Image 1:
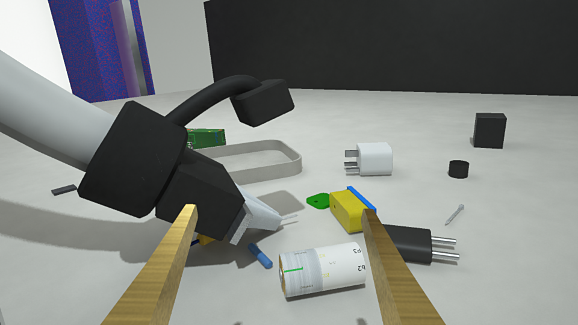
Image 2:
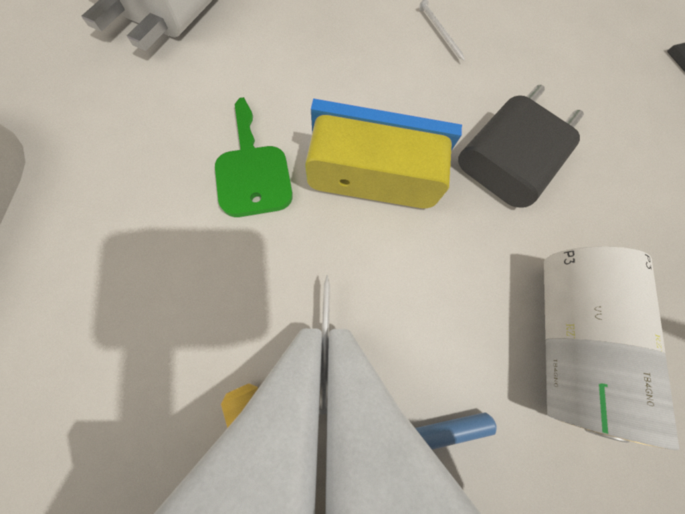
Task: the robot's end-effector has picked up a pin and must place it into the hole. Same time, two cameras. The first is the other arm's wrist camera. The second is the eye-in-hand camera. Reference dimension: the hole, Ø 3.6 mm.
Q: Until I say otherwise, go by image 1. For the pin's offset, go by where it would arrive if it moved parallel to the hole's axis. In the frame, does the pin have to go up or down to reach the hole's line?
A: It has to go up in the frame.
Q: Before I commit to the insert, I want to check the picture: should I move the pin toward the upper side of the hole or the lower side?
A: Move it toward the upper side in the picture.
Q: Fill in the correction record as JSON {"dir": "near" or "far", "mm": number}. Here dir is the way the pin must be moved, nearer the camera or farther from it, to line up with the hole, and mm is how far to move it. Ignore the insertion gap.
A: {"dir": "near", "mm": 1.3}
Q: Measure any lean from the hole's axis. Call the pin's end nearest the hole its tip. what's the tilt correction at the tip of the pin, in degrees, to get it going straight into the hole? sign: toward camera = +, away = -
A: +6.9°
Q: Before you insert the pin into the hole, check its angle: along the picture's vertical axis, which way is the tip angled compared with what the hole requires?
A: Up
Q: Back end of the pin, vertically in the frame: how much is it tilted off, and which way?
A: 4.6°, down
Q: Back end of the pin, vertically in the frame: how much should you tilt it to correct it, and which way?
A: 4.6°, up
